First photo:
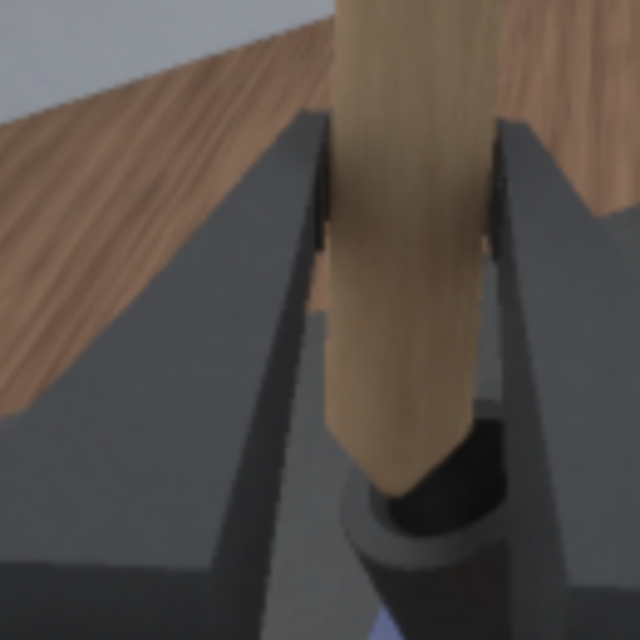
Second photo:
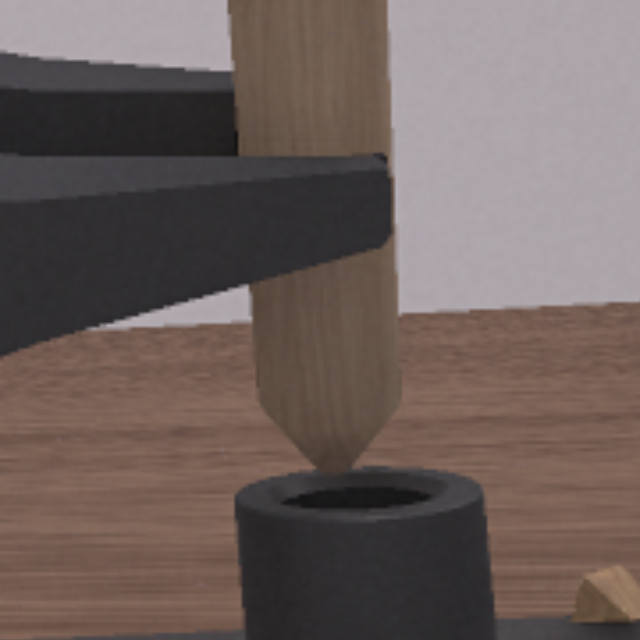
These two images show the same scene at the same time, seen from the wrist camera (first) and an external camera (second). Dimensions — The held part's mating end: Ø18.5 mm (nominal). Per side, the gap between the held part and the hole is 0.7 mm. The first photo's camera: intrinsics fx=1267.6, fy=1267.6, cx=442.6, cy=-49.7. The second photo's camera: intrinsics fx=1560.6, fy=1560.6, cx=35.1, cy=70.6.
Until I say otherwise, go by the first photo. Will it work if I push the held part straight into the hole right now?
No. Tilt the held part's rear end 23.5° left and 10.0° away from the camera, pivoting on its bottom. Move the held part 7.2 mm right. Then push it straight in.
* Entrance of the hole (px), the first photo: [450, 465]
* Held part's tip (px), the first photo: [394, 480]
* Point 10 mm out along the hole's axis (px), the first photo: [421, 405]
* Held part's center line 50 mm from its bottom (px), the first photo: [412, 133]
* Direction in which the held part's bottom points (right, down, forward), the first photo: [-0.05, 0.94, 0.34]
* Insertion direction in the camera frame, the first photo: [0.38, 0.87, 0.30]
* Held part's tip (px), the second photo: [333, 463]
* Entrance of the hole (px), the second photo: [356, 489]
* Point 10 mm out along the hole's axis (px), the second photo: [349, 411]
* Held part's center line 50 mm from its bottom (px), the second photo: [313, 121]
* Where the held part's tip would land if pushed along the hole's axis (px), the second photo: [334, 480]
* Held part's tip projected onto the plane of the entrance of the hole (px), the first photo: [401, 492]
